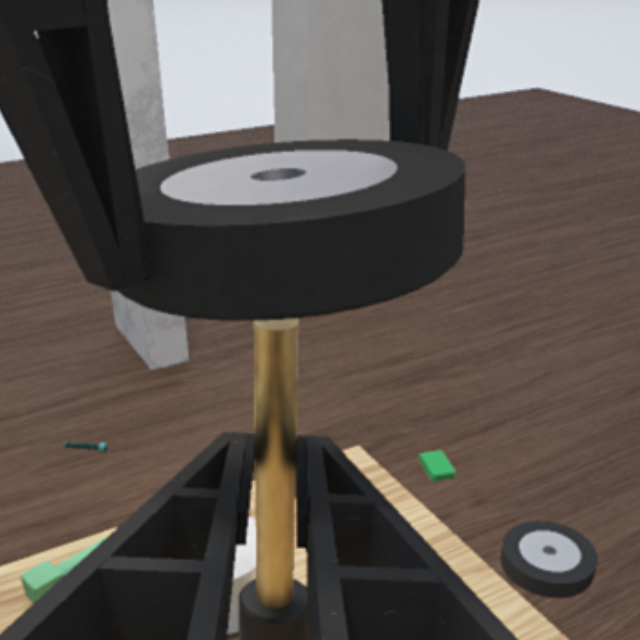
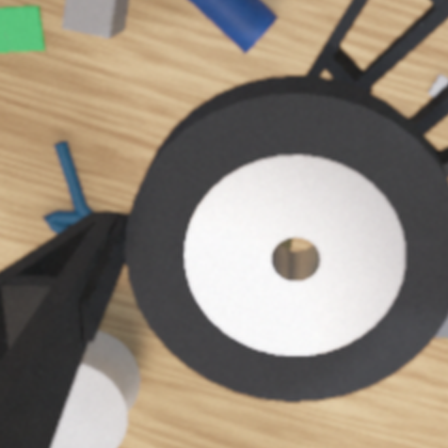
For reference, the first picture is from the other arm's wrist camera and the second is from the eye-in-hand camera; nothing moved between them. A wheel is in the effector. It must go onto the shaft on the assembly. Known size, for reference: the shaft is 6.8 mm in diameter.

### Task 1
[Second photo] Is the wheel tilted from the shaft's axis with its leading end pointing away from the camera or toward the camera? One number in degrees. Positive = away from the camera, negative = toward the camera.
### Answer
-1.8
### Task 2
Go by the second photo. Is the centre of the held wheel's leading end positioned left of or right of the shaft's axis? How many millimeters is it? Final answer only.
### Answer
right, 3.1 mm
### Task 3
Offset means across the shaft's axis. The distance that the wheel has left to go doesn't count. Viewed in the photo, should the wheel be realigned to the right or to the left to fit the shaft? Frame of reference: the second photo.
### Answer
Left
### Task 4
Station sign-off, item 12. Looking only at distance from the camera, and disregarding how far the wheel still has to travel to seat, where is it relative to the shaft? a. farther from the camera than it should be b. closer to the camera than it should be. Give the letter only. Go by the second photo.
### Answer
b
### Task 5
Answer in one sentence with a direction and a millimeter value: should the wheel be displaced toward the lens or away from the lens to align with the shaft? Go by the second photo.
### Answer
It should be displaced 8.1 mm away from the lens.
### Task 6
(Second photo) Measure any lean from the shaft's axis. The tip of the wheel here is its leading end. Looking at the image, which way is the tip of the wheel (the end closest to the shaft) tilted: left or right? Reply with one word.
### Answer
left
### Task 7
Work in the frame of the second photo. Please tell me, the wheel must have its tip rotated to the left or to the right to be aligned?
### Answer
To the right.
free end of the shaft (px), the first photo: (276, 321)
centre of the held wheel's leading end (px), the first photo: (285, 256)
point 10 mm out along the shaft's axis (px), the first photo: (276, 256)
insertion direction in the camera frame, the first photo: [-0.02, 0.88, 0.47]
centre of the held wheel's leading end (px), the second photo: (296, 228)
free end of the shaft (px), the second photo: (271, 241)
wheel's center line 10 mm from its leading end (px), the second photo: (295, 257)
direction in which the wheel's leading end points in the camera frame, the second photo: [-0.01, -0.40, 0.91]
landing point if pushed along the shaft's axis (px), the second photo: (302, 201)
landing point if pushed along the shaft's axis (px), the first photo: (284, 343)
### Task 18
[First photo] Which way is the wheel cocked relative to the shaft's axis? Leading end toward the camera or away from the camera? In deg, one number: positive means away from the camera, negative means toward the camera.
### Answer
1.0
